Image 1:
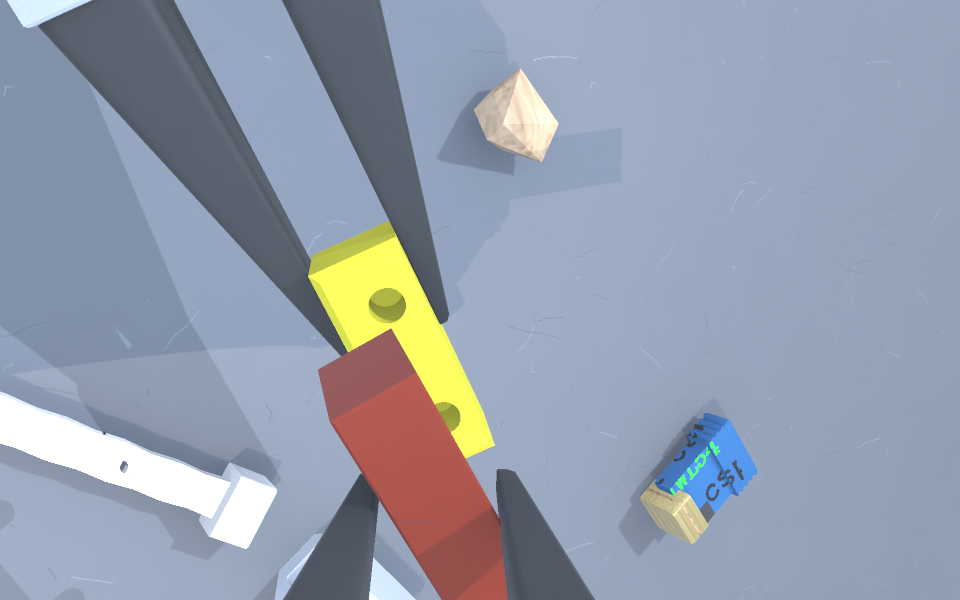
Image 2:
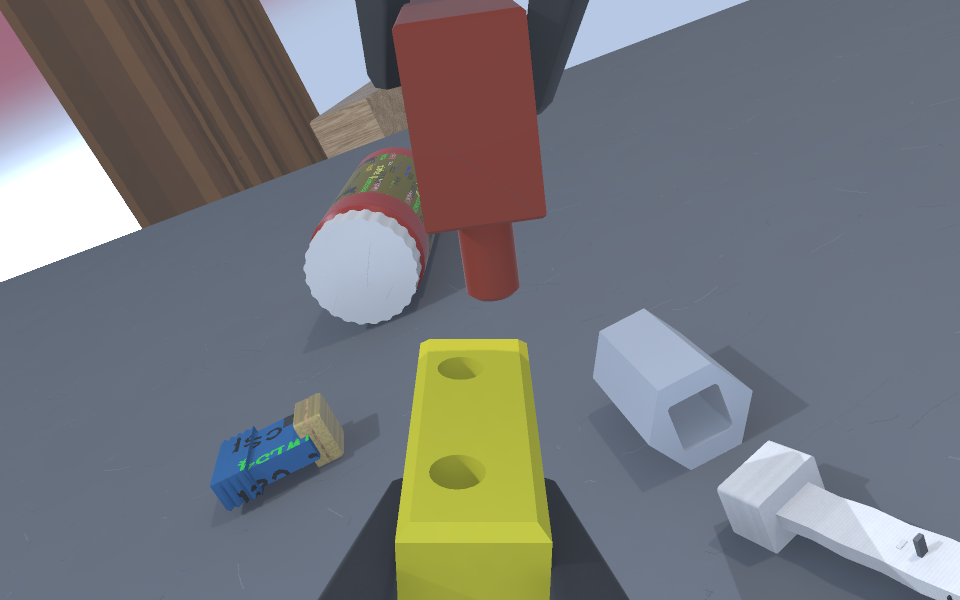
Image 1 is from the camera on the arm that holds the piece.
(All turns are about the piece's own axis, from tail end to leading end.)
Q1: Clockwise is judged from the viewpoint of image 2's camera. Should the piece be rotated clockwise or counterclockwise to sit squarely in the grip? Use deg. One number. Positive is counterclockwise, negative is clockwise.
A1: -27

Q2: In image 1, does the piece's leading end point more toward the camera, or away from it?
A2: away

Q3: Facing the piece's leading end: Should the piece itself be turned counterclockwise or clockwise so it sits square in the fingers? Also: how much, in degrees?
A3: counterclockwise, 27 deg

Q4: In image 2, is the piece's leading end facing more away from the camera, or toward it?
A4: away

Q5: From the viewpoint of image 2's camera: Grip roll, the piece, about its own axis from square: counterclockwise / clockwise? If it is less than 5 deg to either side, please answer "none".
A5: counterclockwise

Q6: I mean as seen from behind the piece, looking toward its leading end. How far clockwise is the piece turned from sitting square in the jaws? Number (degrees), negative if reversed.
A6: -27
